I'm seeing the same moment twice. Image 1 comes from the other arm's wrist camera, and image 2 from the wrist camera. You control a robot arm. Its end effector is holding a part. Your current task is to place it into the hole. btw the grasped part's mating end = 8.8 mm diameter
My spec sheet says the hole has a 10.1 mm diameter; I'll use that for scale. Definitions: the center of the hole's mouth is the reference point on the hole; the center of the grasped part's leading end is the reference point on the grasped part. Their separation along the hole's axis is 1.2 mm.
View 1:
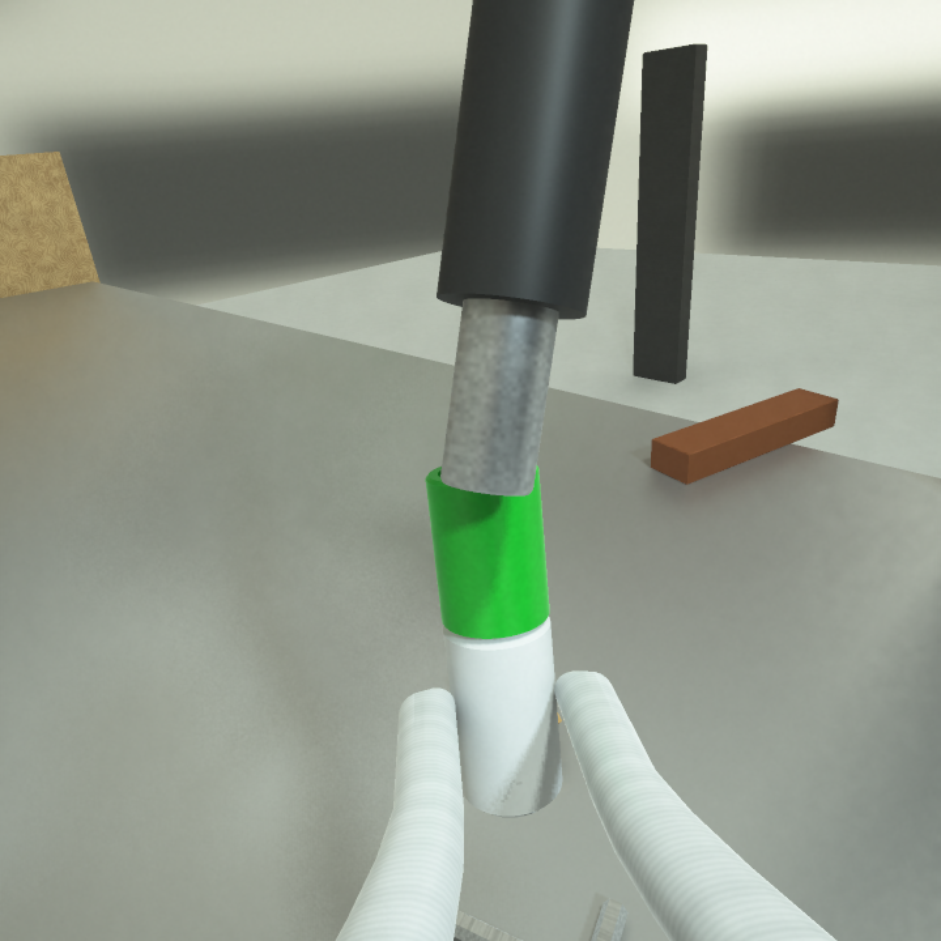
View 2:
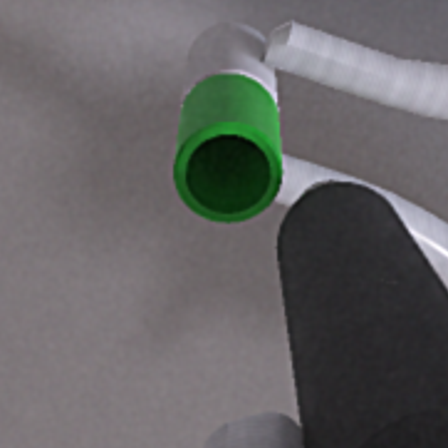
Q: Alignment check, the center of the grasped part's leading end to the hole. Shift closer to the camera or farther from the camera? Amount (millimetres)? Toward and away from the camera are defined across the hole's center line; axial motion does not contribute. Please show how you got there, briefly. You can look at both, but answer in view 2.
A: View 2: leading end at [330, 216], hole at [228, 174]
View 1: leading end at [486, 487], hole at [481, 469]
Let g be the gap along the axis, d the offset away from view 2's camera, and s the offset to the right in view 2
s ≈ 11.7 mm
In view 2 it looks 4.8 mm out along the axis: 0.39 g + 0.91 d - 0.09 s = 4.8
In view 1 it looks -1.7 mm out along the axis: 0.98 g - 0.1 d - 0.19 s = -1.7
Solving: g = 1.1 mm, d = 5.9 mm
Answer: 5.9 mm closer
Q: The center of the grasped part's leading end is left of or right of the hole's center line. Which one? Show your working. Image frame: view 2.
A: Leading end at [330, 216], hole at [228, 174]
Gap along the axis ≈ 1.2 mm
Pushed straight in, it lands at [329, 212]
Its miss has a component of 98.5 px right
Scale that way ≈ 8.44 px/mm
Offset = 98.5 / 8.44 = 11.7 mm
Answer: right
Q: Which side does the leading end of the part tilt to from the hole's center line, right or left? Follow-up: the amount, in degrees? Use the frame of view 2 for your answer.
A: 1° left
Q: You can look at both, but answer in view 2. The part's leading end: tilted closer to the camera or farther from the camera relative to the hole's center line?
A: farther
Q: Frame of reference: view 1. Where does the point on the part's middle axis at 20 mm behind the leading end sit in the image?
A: [515, 271]
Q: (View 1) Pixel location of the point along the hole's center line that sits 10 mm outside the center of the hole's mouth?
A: [473, 381]
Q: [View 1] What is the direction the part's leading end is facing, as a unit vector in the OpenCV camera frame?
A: [-0.13, 0.98, 0.13]
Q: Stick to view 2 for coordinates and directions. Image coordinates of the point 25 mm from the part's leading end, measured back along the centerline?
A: [348, 264]
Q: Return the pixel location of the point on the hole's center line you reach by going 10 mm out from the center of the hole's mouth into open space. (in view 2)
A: [227, 210]
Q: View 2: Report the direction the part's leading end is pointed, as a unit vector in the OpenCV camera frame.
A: [-0.06, -0.03, 1.00]
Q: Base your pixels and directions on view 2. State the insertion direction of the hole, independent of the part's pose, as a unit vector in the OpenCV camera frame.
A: [-0.06, -0.27, 0.96]
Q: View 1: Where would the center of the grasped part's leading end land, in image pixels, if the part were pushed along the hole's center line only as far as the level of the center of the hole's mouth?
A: [487, 499]
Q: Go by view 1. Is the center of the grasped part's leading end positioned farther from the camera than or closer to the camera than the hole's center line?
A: closer
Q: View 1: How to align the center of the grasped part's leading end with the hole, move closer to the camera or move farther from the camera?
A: farther
